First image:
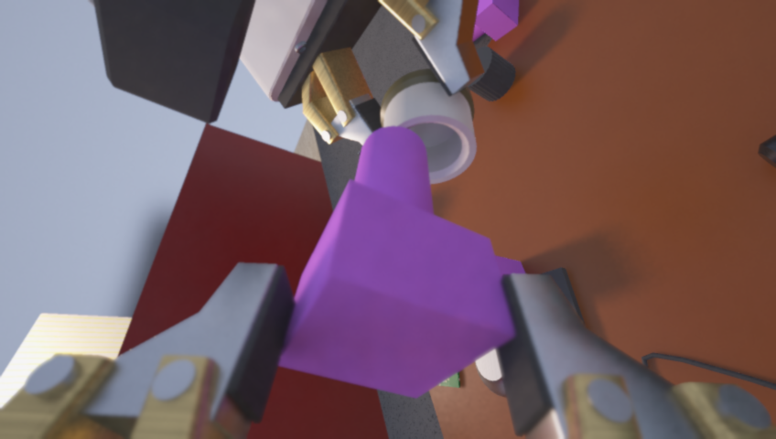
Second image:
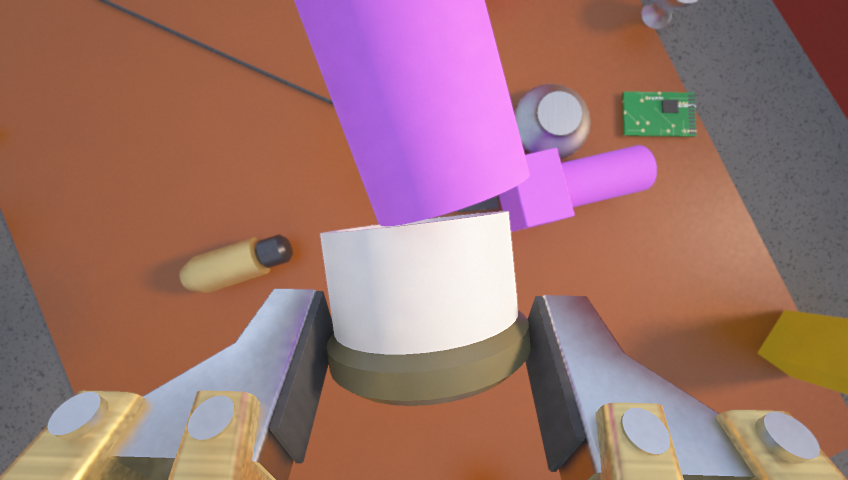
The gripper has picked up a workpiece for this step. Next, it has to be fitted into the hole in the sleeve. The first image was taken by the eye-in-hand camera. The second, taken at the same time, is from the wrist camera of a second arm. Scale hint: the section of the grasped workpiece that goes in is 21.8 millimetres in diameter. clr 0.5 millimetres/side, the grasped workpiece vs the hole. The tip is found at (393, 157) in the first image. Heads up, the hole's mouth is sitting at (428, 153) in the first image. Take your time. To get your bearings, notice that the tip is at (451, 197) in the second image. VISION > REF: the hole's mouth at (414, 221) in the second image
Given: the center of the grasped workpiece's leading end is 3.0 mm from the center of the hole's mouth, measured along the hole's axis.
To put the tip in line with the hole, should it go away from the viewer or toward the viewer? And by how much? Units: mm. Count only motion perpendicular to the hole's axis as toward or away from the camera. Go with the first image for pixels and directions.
Away, 1.9 mm
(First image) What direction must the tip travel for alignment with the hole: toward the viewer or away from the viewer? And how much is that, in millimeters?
Away, 1.9 mm
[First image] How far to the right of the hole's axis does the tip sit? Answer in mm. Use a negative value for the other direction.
-11.6
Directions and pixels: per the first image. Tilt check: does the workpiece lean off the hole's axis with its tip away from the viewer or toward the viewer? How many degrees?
Away, 15°
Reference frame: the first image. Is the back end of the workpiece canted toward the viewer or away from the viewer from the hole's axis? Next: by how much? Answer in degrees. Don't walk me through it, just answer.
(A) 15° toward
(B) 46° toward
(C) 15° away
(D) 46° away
A
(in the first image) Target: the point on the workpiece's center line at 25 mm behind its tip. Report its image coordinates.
(391, 203)
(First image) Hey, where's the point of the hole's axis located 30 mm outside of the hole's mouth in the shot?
(432, 228)
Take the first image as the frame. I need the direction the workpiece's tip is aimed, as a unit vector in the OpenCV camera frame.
[0.04, -0.65, 0.76]
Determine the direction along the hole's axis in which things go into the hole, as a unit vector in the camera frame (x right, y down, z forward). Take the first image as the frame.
[0.04, -0.83, 0.56]
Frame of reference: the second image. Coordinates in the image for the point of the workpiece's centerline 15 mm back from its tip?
(417, 89)
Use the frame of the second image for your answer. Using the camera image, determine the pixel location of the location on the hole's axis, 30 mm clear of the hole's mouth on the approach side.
(393, 42)
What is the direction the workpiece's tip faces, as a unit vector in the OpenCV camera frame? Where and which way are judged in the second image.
[0.32, 0.92, 0.23]
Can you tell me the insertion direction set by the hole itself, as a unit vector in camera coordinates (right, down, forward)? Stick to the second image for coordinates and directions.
[0.12, 0.99, 0.08]
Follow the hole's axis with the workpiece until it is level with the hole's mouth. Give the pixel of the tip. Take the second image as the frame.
(453, 218)
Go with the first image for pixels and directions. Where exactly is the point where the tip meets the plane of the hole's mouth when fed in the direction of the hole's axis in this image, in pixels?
(394, 150)
